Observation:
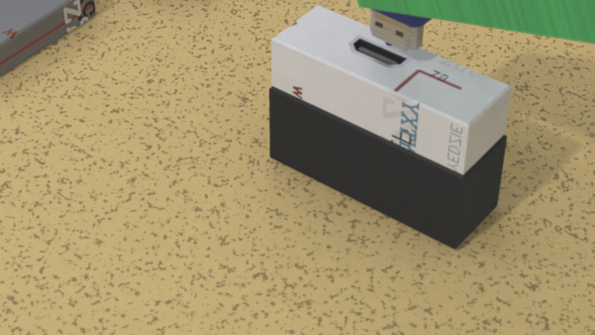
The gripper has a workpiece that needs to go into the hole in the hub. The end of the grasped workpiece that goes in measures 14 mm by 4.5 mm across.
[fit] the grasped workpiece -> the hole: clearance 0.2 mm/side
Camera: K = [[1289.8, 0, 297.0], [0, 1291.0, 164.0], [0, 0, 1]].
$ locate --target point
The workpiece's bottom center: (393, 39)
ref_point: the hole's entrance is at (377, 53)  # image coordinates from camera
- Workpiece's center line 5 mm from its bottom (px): (394, 22)
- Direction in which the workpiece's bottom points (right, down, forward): [-0.01, 0.77, 0.64]
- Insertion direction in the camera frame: [-0.01, 0.76, 0.65]

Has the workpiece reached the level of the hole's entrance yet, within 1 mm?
No
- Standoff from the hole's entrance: 5.8 mm
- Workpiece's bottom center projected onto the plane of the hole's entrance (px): (392, 59)

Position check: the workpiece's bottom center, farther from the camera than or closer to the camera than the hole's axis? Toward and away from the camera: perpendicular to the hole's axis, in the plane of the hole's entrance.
Closer

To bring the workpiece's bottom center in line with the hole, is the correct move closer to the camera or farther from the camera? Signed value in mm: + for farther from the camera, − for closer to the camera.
2.2

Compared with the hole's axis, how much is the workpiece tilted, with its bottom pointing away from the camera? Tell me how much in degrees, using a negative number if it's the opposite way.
-1

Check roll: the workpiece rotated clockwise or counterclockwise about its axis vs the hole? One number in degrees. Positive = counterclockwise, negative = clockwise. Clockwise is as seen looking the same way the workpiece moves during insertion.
-2
